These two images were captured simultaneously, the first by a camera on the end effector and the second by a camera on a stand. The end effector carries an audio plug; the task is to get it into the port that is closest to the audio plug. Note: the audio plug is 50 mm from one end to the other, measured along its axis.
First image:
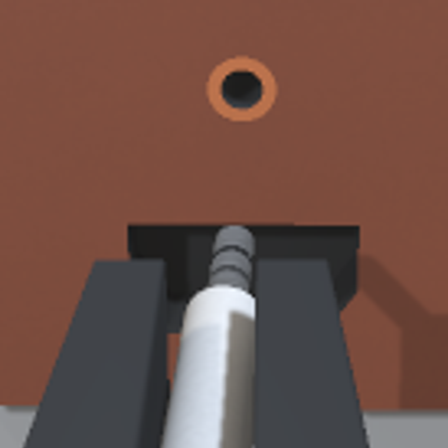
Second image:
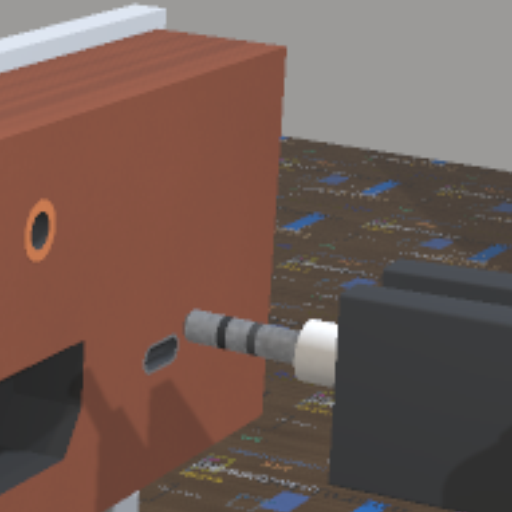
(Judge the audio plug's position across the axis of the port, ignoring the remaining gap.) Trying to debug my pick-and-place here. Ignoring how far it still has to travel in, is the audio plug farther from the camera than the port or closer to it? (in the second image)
Farther
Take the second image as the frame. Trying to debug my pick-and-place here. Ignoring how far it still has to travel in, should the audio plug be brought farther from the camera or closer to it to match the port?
Closer
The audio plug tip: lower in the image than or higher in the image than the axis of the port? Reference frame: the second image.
lower
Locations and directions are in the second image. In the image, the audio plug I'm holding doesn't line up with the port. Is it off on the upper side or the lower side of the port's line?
lower
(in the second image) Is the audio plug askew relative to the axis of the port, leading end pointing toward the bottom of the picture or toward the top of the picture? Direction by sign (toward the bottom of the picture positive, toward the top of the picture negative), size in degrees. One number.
-1
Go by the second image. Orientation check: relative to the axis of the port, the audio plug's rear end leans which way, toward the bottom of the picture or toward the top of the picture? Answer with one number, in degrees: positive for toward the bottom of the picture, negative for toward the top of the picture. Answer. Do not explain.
1
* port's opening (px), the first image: [241, 89]
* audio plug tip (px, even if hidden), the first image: [235, 239]
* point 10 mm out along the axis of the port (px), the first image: [238, 128]
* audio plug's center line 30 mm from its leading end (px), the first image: [208, 435]
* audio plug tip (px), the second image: [188, 324]
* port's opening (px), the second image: [40, 230]
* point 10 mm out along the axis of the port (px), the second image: [122, 245]
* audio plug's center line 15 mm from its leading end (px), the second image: [316, 351]
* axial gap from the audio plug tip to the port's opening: 18.4 mm
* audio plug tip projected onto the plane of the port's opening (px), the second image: [36, 296]
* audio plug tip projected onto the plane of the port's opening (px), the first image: [242, 157]
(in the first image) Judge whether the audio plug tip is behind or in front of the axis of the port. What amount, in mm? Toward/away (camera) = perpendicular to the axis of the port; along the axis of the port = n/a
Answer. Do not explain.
behind, 7.4 mm
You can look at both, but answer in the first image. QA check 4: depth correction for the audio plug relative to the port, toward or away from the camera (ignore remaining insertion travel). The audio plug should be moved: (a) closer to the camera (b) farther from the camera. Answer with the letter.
a
